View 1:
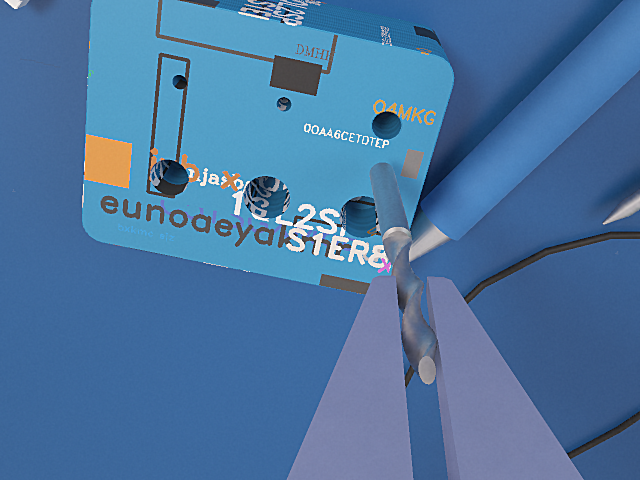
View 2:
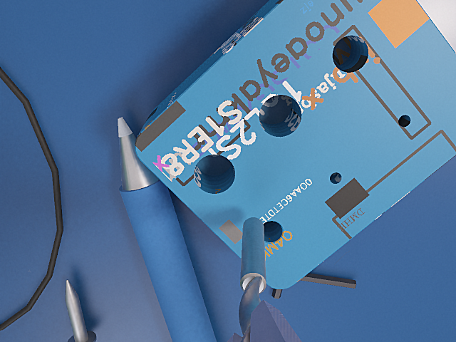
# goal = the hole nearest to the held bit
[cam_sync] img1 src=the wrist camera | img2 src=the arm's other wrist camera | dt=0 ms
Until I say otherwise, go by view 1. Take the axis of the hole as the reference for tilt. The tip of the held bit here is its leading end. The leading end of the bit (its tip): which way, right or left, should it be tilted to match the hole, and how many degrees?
Right, 4°
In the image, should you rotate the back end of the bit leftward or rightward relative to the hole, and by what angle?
Leftward, 4°
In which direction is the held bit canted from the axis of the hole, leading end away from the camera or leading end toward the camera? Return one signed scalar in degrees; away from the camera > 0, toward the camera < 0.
-4
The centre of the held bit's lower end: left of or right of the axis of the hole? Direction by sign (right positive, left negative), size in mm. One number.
-2
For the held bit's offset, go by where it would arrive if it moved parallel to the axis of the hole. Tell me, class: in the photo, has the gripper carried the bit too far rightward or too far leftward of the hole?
It has carried it too far leftward.
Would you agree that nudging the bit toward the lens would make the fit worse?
No
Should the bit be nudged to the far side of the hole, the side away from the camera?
No
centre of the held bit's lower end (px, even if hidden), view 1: [381, 172]
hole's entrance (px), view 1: [386, 126]
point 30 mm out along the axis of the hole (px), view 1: [391, 172]
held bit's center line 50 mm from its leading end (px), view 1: [408, 289]
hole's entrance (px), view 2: [271, 232]
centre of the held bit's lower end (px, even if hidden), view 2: [253, 225]
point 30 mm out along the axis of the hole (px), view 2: [285, 280]
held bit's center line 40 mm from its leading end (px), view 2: [253, 304]
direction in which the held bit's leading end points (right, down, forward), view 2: [0.05, -0.33, 0.94]
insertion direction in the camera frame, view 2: [-0.04, -0.30, 0.95]
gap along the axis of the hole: 9 mm
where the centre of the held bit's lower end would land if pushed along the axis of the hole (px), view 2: [250, 214]
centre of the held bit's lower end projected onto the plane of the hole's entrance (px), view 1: [380, 159]
